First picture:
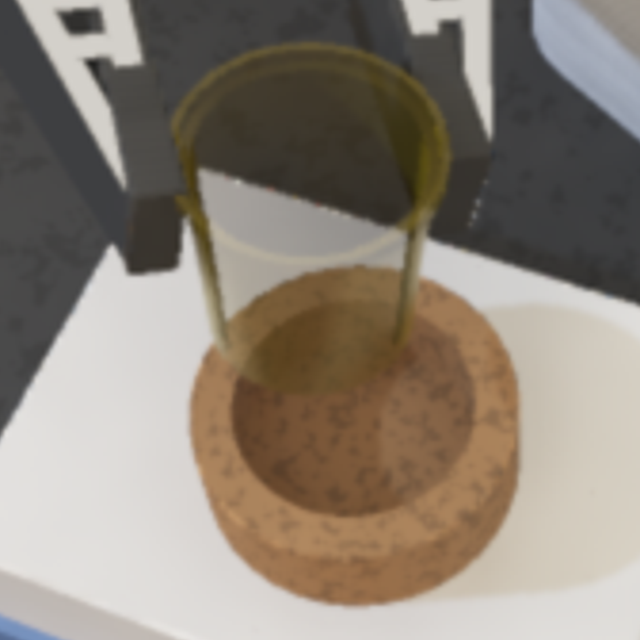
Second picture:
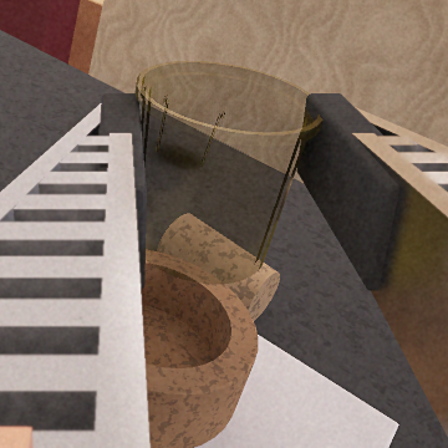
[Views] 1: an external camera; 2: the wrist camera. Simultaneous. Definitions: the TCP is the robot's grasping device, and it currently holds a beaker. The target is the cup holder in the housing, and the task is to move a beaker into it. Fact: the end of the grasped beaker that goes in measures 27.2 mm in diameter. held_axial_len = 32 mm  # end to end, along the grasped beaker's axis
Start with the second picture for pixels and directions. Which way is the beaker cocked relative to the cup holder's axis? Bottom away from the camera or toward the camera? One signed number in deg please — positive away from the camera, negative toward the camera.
4
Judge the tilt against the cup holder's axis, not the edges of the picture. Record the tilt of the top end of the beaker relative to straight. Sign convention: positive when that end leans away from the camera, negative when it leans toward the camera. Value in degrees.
-4°
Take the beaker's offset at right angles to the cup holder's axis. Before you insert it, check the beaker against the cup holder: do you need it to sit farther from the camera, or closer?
Farther
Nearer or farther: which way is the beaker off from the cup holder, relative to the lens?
Nearer
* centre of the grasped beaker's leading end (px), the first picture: (310, 307)
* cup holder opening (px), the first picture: (352, 404)
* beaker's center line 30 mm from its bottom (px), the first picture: (308, 159)
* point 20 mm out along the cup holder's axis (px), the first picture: (341, 331)
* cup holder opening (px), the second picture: (156, 309)
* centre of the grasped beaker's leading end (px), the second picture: (197, 239)
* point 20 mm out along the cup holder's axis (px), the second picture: (179, 234)
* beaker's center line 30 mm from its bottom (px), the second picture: (227, 103)
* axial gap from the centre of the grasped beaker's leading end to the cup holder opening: 22 mm
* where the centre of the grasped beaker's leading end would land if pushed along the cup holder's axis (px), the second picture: (170, 322)
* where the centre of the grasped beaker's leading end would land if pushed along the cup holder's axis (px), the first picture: (325, 388)
